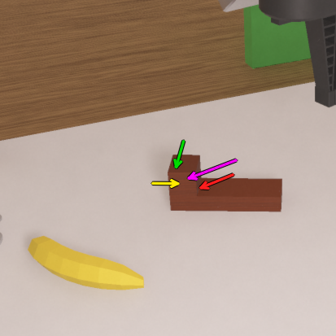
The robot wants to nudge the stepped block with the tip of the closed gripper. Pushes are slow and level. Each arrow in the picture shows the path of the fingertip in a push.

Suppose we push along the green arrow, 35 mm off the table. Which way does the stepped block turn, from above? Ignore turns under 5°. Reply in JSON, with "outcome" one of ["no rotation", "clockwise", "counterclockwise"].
{"outcome": "counterclockwise"}
